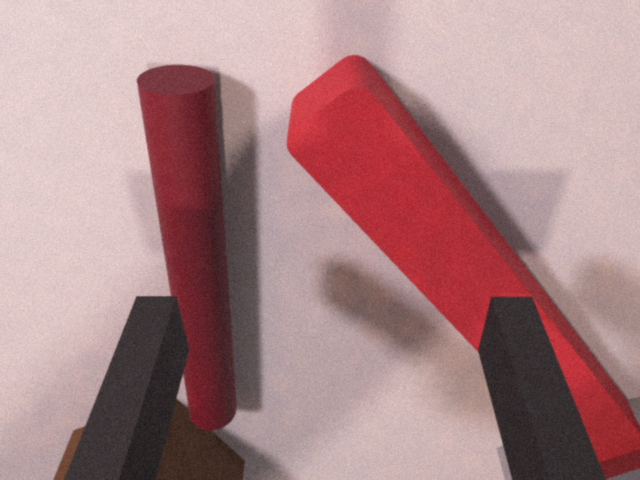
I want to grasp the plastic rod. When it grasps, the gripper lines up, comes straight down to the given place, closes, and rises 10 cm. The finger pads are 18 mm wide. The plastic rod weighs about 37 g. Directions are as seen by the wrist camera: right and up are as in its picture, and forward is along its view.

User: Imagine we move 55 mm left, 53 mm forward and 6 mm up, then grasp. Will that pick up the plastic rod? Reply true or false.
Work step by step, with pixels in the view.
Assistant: Open fingertips: (59, 280) and (271, 280)
Their height above the table: 9 mm
Way in: clear.
The fingers overlap it by 10 mm from their tips.
Width at the pads: 18 mm
Once gripped, the pads press on it head-on.
Weight: about 37 g
Center of mass: (199, 284), 2 mm horizontally from the middle of where it's gripped
The pads can hold that.
Answer: true

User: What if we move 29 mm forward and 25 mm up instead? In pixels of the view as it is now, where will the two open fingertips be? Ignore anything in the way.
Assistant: (208, 221) and (453, 220)
